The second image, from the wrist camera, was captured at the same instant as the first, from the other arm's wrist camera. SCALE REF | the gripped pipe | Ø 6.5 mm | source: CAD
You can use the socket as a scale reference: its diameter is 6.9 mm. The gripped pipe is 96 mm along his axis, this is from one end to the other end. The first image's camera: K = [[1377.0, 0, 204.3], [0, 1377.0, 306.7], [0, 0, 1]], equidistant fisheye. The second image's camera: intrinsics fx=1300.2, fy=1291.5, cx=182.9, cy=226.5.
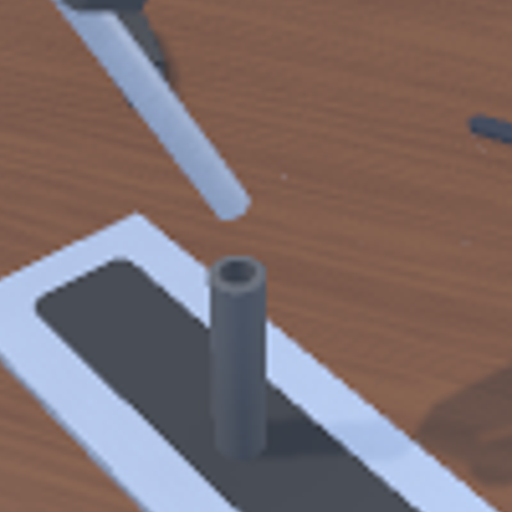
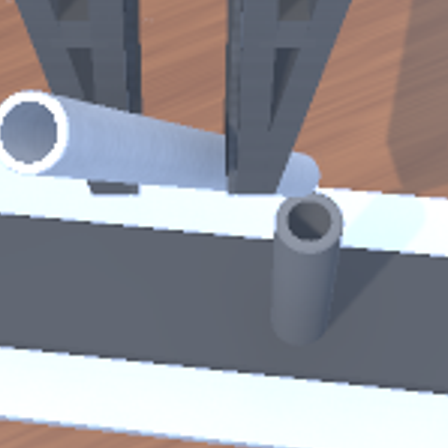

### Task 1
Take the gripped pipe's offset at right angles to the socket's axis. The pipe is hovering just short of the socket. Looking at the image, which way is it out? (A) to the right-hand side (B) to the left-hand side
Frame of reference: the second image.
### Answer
B
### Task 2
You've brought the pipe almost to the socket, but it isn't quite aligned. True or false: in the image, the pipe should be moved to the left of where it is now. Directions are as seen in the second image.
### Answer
False
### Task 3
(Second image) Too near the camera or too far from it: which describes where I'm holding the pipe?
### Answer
Too far from it.
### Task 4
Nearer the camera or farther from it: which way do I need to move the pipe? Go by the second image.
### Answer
Nearer the camera.
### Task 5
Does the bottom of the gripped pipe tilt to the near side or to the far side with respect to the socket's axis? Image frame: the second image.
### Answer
far side
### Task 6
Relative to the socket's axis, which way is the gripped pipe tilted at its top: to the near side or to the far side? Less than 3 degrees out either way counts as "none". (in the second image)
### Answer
near side
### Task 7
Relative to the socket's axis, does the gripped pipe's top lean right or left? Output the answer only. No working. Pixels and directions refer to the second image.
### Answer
left
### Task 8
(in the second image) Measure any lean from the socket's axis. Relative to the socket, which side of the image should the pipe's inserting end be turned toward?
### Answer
Left
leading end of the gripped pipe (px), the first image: (233,206)
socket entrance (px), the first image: (237,272)
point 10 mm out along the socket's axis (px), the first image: (236,229)
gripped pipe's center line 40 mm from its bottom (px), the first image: (115,48)
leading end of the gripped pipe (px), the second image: (297,175)
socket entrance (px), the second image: (309,220)
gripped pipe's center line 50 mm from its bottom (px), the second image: (200,159)
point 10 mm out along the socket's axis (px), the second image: (312,193)
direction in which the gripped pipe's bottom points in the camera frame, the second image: [0.30, 0.00, 0.95]
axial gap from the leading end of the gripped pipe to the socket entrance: 13 mm
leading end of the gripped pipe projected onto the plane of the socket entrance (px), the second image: (295,212)
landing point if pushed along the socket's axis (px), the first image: (234,263)
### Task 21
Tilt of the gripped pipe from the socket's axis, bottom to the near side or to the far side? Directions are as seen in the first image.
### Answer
far side
